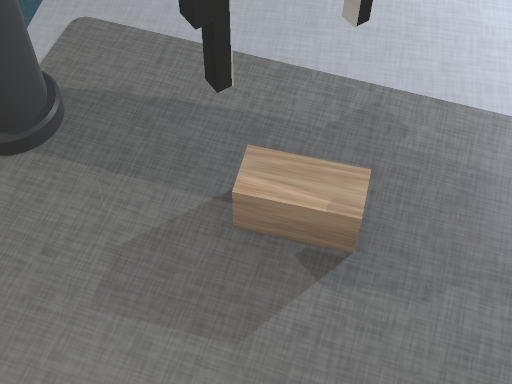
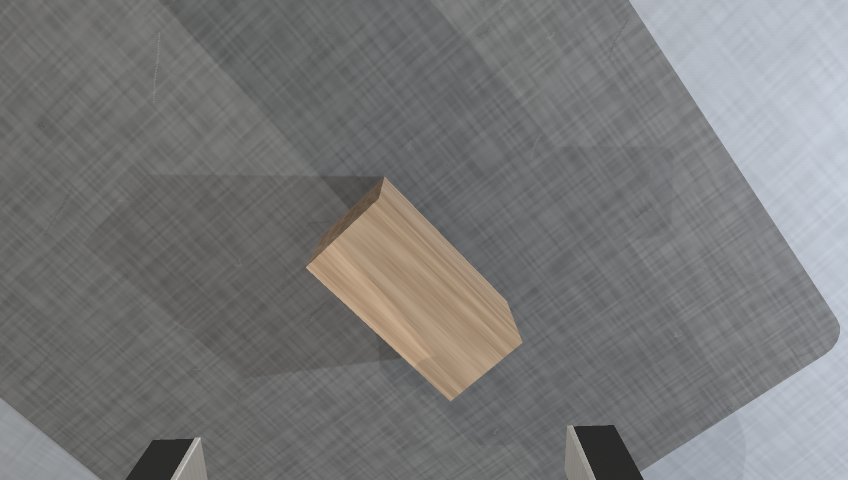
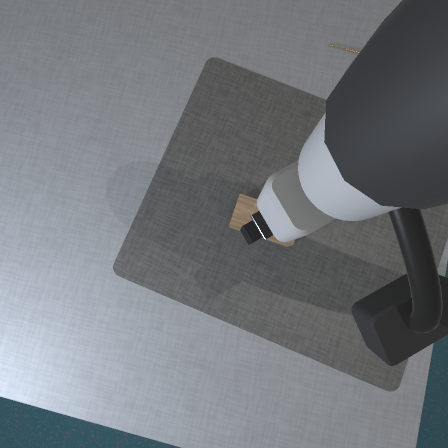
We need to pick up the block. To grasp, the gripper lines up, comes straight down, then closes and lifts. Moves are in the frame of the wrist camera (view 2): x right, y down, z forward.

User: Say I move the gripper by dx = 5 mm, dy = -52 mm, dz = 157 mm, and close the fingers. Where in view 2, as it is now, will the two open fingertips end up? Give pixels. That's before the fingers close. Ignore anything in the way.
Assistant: (331, 243) and (500, 237)

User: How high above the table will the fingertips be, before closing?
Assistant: 3 mm

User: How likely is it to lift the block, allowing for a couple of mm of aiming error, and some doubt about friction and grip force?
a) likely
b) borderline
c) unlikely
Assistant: c

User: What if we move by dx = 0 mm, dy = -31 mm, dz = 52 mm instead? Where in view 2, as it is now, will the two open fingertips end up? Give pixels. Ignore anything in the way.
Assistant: (264, 307) and (526, 299)

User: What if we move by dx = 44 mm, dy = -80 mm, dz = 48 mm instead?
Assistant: (394, 157) and (661, 149)

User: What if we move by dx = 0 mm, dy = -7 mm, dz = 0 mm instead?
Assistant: (204, 430) and (565, 419)

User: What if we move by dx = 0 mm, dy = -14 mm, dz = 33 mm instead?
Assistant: (246, 371) and (538, 362)
